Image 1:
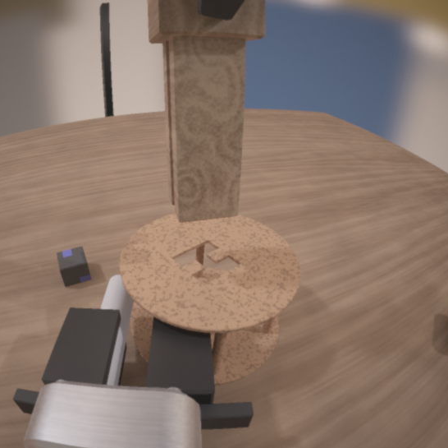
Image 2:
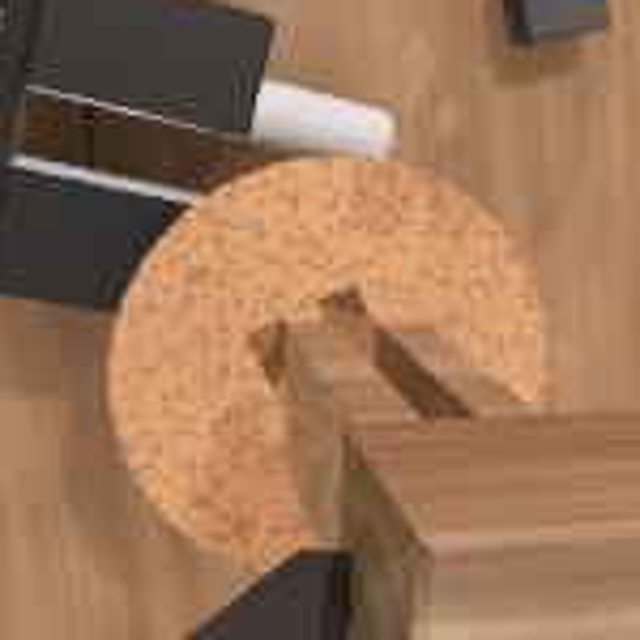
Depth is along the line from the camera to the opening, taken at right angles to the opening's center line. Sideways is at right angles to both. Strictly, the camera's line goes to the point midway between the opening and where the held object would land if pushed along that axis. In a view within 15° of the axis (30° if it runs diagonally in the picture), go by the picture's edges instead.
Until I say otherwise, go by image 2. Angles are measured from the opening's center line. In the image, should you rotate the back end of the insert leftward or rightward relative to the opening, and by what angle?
Leftward, 4°

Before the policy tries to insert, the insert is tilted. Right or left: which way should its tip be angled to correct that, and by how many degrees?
Right, 4 degrees

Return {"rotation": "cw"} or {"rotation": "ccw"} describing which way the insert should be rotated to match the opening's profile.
{"rotation": "ccw"}

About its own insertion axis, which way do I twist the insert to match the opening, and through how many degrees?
Counterclockwise, through 27 degrees.

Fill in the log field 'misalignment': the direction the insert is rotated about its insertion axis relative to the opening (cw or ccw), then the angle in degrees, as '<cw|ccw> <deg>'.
cw 27

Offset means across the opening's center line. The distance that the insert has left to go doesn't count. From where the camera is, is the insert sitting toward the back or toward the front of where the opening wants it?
front

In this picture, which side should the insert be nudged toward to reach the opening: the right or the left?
It should be nudged toward the left.

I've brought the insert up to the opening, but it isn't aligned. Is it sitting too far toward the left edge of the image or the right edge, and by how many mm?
The right edge, 2.0 mm
